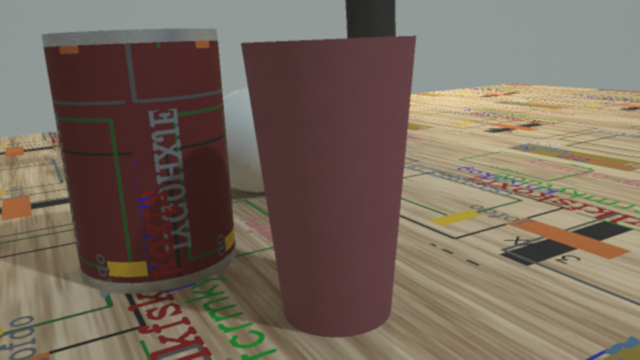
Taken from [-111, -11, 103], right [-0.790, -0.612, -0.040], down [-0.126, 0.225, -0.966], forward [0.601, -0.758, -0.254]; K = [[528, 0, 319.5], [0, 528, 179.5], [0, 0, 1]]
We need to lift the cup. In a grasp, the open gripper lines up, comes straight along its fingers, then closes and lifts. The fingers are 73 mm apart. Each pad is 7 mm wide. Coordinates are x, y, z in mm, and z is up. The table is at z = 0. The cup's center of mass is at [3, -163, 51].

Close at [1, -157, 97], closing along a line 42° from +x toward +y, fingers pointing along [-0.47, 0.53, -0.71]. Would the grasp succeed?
Yes
